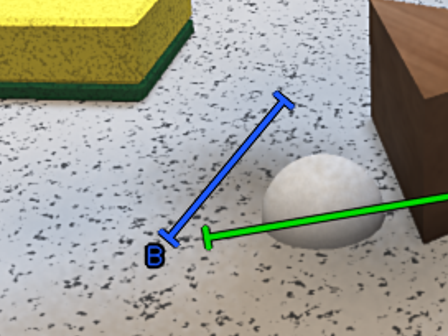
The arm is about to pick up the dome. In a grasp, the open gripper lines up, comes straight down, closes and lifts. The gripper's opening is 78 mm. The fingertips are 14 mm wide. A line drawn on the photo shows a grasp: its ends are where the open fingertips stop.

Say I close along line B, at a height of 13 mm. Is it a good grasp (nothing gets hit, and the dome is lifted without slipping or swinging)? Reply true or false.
false
